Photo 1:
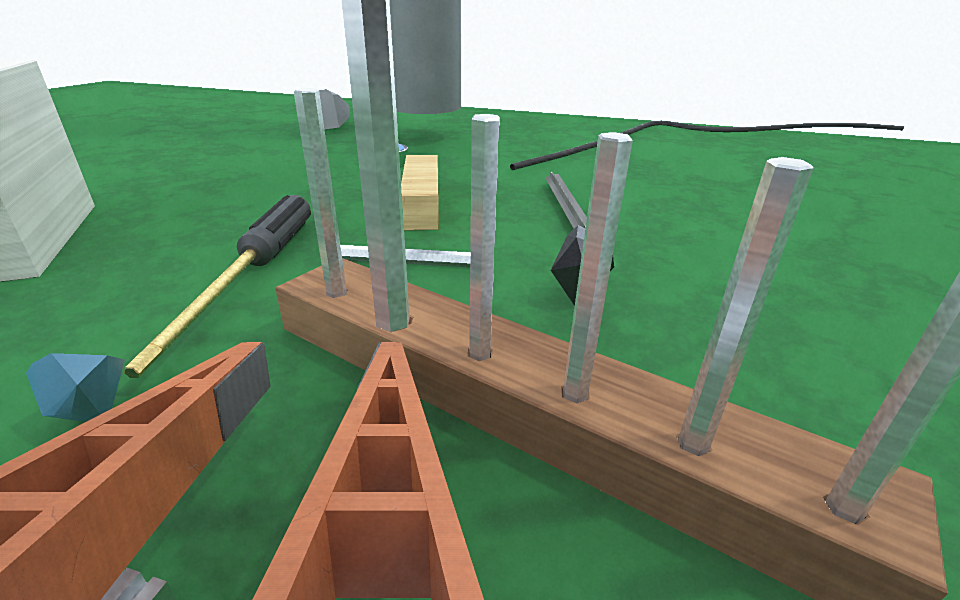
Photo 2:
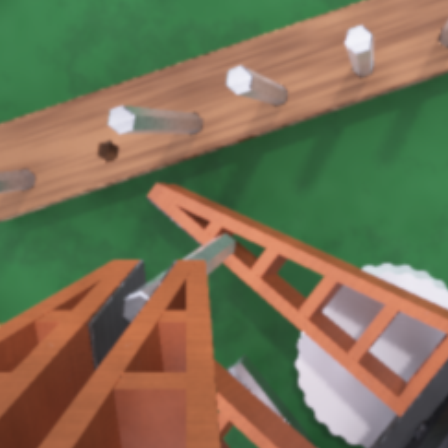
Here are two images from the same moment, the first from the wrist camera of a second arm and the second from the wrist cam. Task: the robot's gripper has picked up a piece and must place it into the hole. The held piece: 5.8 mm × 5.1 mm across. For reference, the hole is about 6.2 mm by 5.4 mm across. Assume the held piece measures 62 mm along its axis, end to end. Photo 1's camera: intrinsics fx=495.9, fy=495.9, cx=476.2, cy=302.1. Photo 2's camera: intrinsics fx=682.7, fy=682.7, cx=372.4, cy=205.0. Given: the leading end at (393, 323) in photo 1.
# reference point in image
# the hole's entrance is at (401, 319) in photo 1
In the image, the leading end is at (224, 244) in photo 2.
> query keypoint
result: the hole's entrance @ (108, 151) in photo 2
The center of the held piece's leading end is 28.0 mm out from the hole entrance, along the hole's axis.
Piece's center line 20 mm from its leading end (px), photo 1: (383, 207)
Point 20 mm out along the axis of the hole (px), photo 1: (396, 252)
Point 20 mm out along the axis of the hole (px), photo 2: (77, 153)
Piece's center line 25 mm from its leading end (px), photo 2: (198, 264)
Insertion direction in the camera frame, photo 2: [0.00, -0.11, 0.99]
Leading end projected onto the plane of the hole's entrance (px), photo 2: (245, 228)
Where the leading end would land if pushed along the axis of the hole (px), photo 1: (403, 444)
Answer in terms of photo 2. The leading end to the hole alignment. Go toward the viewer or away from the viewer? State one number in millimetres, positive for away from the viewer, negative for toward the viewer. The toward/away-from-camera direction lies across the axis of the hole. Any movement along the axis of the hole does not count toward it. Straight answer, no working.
31
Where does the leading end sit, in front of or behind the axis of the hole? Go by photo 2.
In front
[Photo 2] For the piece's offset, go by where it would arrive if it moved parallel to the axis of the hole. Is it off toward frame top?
No
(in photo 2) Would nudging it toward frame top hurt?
No
